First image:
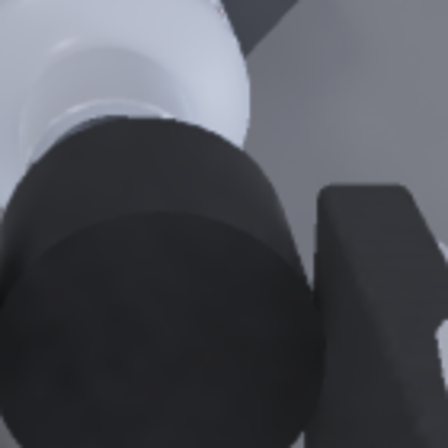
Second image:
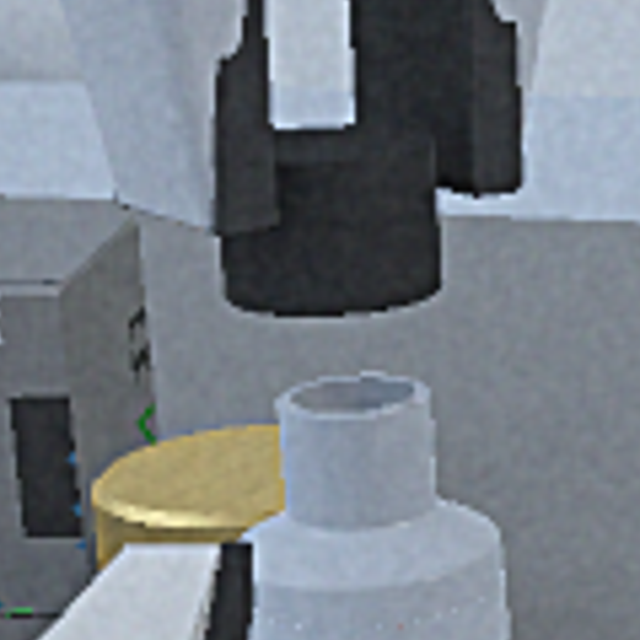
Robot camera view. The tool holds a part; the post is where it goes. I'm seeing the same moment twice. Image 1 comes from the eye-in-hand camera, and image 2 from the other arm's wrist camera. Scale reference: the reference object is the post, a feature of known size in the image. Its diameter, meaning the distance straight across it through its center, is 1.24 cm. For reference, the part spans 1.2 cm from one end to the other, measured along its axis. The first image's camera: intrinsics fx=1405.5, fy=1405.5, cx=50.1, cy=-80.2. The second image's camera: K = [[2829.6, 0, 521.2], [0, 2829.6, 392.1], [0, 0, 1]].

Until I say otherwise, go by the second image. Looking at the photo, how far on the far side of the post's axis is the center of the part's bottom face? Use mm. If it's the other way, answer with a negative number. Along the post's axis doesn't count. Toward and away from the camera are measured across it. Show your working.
The second image: leading end at (333, 293), post at (353, 394)
The first image: leading end at (142, 248), post at (113, 186)
Let g be the gap along the axis, d the offset away from the second image's camera, and s the offset to the right in the second image
s ≈ -0.9 mm
In the second image it looks 8.2 mm out along the axis: 0.96 g + 0.26 d = 8.2
In the first image it looks 1.2 mm across the axis (right is positive): -0.61 d - 0.79 s = 1.2
Solving: g = 8.8 mm, d = -0.8 mm
Answer: -0.8
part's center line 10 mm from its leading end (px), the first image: (154, 341)
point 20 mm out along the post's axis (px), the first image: (139, 358)
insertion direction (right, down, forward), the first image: [-0.03, -0.27, 0.96]
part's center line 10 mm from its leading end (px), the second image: (326, 169)
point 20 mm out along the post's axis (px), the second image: (334, 151)
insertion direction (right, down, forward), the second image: [0.06, 0.96, 0.27]
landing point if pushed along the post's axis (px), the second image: (341, 397)
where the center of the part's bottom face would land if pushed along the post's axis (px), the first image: (131, 184)
